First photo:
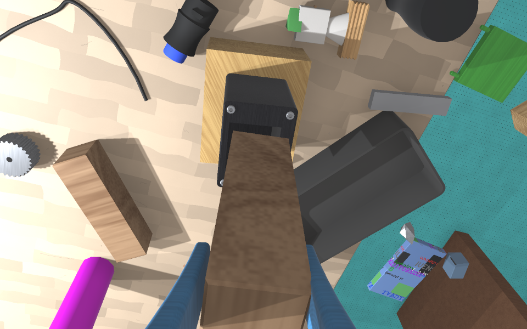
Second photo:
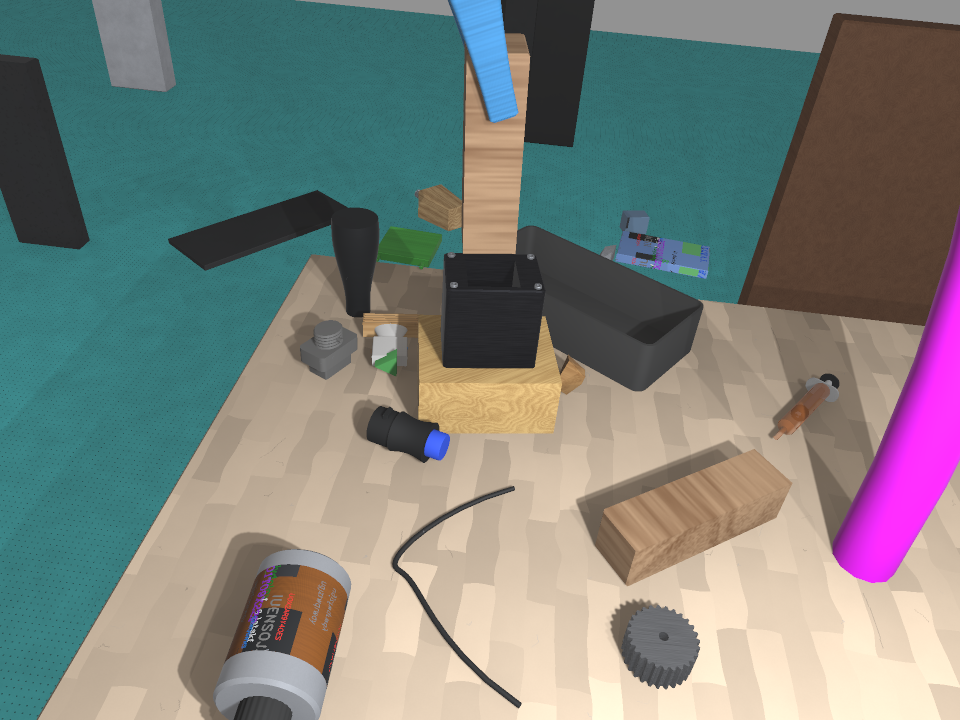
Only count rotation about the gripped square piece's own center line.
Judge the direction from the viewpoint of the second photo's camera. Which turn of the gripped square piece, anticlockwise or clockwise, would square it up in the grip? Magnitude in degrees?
Anticlockwise, 7 degrees

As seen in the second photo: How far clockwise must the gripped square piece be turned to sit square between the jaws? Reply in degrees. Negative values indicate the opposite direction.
-7

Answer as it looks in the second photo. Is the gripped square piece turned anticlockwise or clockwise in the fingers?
Clockwise

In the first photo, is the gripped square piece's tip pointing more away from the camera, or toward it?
Away
